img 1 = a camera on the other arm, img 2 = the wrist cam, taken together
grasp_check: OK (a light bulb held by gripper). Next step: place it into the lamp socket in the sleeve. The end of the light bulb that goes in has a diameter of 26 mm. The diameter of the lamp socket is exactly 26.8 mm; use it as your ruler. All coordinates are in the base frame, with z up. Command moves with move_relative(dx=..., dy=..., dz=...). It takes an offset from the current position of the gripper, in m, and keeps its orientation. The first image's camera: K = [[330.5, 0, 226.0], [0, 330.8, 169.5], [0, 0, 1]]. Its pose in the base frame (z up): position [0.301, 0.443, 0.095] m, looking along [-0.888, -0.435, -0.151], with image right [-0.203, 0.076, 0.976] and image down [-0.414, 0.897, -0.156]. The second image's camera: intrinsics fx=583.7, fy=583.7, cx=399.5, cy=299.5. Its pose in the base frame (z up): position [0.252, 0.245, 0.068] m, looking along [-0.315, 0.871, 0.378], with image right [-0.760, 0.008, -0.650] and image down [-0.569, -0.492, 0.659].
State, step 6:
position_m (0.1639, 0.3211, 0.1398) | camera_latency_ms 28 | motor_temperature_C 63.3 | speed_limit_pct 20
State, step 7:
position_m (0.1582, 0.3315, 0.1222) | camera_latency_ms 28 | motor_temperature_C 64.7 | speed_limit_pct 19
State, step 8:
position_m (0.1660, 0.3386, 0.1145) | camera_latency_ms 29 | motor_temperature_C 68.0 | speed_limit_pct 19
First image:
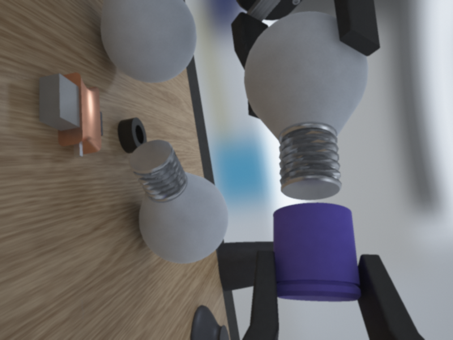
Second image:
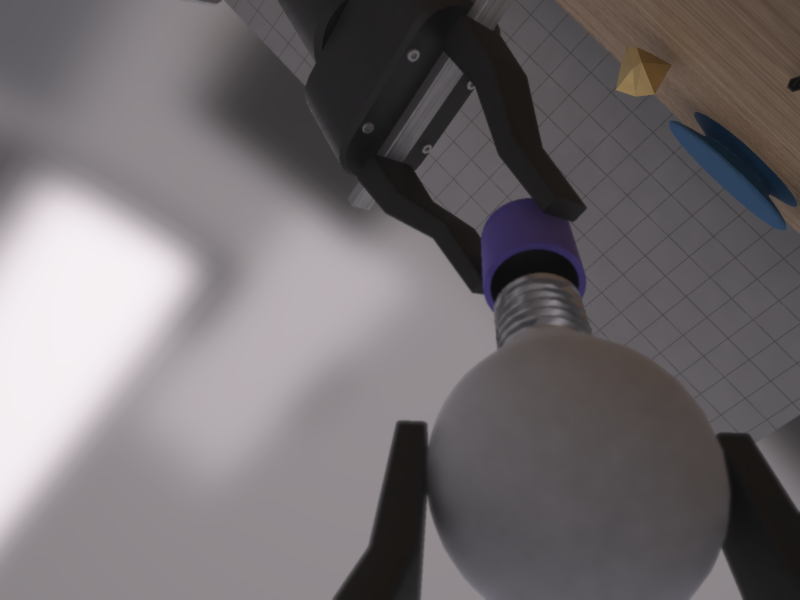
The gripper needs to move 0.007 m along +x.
move_relative(dx=0.0070, dy=0.0000, dz=0.0000)
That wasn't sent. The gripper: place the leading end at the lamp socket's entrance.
move_relative(dx=0.0003, dy=0.0104, dz=-0.0015)
